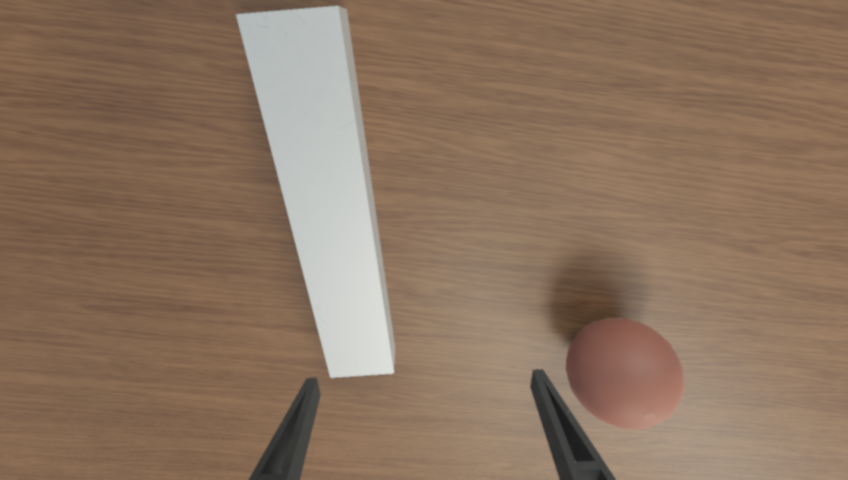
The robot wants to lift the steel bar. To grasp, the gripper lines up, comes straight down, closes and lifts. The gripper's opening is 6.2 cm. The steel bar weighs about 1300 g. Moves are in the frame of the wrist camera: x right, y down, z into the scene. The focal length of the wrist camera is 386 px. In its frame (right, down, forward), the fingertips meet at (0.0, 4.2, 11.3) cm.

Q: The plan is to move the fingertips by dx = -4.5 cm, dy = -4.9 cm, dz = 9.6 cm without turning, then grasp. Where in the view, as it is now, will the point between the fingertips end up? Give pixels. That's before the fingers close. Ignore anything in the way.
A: (341, 225)

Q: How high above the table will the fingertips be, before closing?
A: 0.8 cm

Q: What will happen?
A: It's held firmly, and lifts cleanly.
